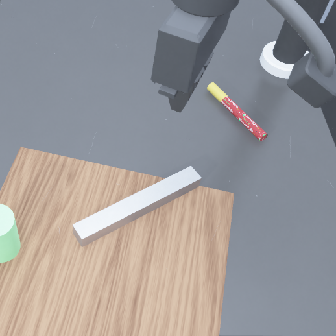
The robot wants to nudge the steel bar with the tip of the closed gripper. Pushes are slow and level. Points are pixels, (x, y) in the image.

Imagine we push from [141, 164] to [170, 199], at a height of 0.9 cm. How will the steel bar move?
It slides, and turns clockwise by about 20° (seen from above).
